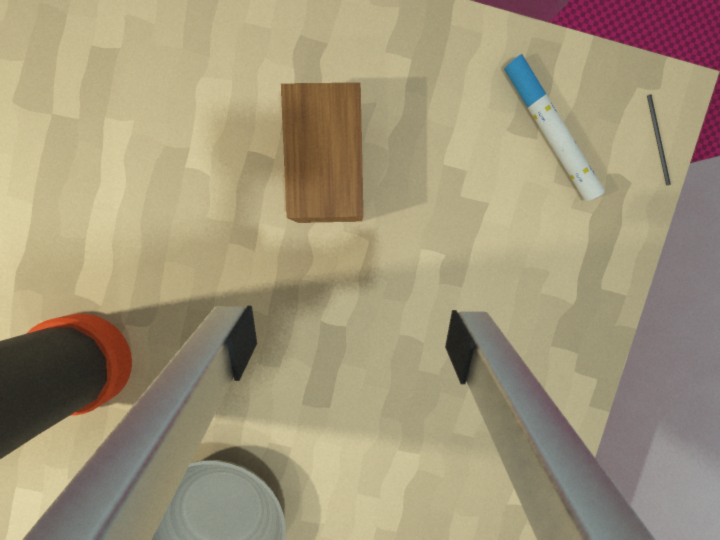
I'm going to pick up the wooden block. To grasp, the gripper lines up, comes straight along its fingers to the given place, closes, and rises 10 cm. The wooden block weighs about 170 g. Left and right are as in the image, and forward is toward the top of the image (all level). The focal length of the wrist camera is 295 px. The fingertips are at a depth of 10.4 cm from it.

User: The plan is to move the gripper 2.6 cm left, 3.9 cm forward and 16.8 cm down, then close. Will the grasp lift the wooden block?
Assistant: No.

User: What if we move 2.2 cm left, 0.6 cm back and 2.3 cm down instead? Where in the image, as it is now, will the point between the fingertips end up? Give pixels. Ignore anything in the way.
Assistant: (300, 325)

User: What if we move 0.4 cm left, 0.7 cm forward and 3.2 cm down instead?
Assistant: (343, 293)

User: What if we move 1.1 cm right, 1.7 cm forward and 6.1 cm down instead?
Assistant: (371, 267)

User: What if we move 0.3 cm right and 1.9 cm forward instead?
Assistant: (361, 274)

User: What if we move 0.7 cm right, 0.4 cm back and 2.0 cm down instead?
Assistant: (369, 323)

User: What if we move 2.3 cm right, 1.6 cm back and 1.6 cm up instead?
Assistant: (427, 390)

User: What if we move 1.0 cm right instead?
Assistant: (381, 326)
